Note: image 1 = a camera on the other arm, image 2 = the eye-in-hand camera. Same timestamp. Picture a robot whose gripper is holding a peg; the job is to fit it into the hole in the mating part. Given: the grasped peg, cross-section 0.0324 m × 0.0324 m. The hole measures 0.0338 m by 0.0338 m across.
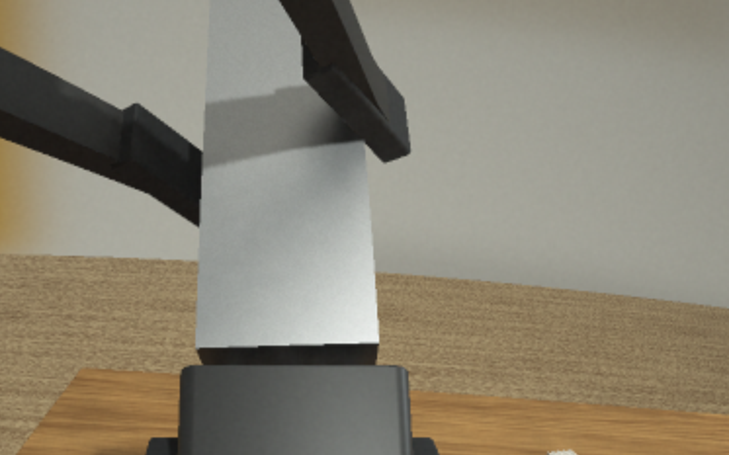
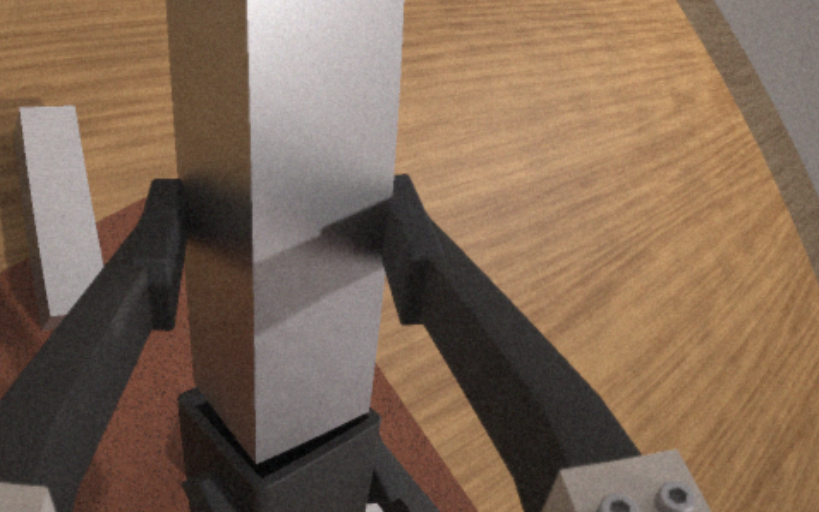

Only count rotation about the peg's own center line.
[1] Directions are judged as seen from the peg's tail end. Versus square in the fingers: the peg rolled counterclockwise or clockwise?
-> Counterclockwise

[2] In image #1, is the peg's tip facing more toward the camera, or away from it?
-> Toward

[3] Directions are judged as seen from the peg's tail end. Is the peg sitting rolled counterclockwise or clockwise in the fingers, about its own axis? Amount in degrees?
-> 30° counterclockwise

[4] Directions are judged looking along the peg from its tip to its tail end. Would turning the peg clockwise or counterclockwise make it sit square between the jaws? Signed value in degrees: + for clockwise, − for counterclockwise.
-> -30
